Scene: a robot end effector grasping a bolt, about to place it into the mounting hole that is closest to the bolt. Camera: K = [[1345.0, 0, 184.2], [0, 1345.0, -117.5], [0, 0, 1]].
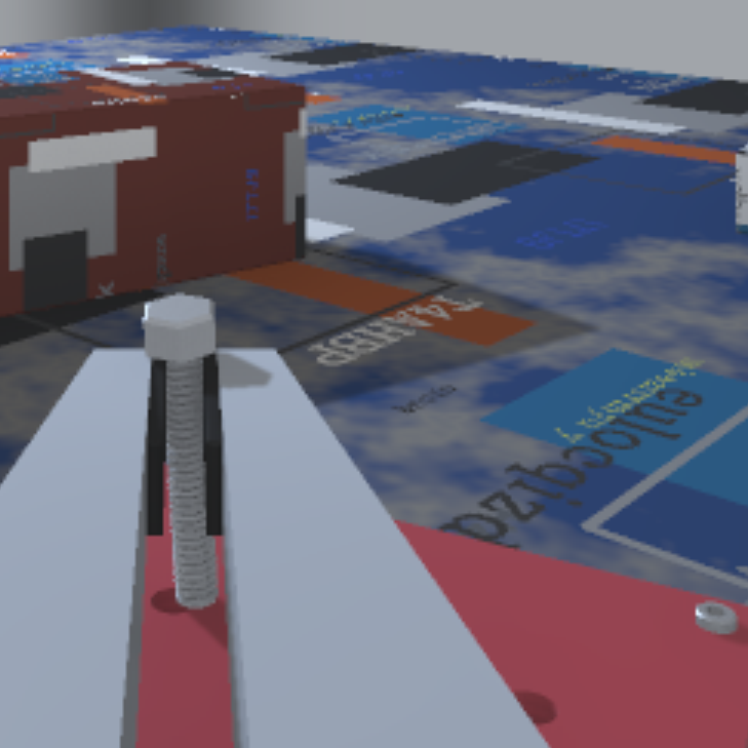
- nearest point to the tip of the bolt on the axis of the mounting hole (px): (174, 597)

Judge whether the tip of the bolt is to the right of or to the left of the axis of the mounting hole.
right

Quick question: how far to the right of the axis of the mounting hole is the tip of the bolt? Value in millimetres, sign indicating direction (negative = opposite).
+2.6
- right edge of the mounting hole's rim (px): (198, 600)
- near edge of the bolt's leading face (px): (197, 609)
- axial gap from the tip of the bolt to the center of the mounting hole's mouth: 0.4 mm
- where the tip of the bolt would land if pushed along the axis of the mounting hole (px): (197, 599)

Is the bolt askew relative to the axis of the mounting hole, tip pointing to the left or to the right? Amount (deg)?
right, 4 degrees
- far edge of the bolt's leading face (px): (196, 583)
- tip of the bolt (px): (197, 596)
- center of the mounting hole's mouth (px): (174, 600)
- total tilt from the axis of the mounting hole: 6 degrees
